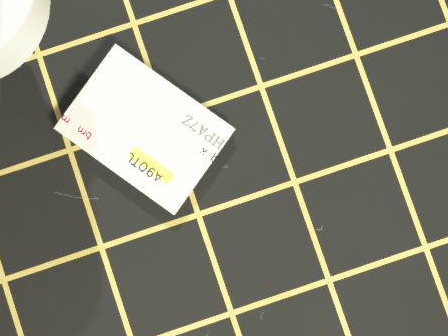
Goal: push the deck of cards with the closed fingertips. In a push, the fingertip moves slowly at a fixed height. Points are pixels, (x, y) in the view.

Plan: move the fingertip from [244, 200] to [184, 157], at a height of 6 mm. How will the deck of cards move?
It slides along with almost no turn.
